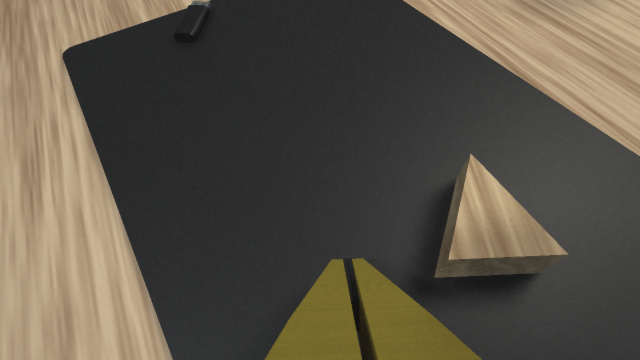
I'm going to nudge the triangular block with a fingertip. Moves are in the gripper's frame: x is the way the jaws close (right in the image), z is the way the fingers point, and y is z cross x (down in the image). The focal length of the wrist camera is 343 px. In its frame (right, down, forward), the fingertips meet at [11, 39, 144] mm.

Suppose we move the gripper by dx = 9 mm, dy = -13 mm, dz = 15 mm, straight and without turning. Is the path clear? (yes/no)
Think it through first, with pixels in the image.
Path of the gripper's tip: [347, 272] to [362, 228]
Height above the table: 11 mm to 11 mm
Nothing is in the way.
Answer: yes

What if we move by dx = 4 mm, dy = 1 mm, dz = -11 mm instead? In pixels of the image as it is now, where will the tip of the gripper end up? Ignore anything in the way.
[360, 290]

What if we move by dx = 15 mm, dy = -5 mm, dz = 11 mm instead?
[377, 246]

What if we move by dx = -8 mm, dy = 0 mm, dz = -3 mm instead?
[327, 277]

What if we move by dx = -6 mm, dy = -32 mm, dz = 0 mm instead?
[331, 200]
